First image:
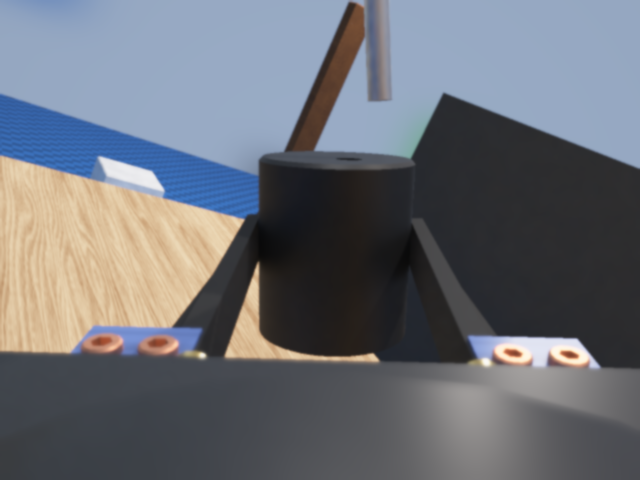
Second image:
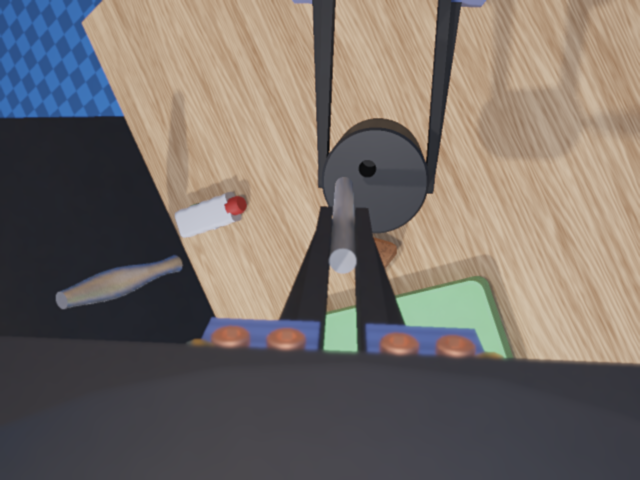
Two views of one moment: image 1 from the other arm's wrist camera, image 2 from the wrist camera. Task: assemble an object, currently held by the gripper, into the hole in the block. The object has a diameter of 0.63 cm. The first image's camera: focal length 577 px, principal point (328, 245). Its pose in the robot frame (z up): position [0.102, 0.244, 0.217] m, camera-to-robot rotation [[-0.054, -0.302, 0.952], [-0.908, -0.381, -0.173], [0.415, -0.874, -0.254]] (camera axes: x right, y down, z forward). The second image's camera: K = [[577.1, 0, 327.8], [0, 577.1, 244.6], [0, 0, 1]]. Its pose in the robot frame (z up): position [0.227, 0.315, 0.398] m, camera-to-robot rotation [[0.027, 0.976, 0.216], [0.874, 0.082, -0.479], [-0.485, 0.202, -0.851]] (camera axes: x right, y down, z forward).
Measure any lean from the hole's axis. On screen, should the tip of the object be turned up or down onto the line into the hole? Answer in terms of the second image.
down

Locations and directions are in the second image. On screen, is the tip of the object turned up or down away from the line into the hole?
up

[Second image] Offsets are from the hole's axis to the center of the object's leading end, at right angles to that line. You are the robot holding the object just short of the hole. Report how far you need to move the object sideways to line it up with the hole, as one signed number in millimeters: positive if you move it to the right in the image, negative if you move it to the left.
+7.6 mm

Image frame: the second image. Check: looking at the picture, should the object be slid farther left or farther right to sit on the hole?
Farther right

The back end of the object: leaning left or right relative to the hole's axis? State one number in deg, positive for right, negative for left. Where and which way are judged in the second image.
4

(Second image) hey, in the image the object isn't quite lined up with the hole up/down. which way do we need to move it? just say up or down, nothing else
up

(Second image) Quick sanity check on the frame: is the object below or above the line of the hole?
Below

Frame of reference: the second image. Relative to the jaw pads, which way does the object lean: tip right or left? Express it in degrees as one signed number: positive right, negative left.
0
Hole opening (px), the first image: (348, 159)
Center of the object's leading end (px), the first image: (379, 100)
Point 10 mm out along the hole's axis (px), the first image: (350, 118)
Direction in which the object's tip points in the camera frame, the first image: [0.05, 0.98, 0.18]
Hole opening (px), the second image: (367, 168)
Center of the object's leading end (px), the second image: (344, 185)
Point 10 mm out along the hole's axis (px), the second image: (366, 173)
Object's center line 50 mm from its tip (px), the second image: (343, 230)
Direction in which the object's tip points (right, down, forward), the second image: [0.03, -0.34, 0.94]
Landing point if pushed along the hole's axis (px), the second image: (347, 178)
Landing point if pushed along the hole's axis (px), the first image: (377, 158)
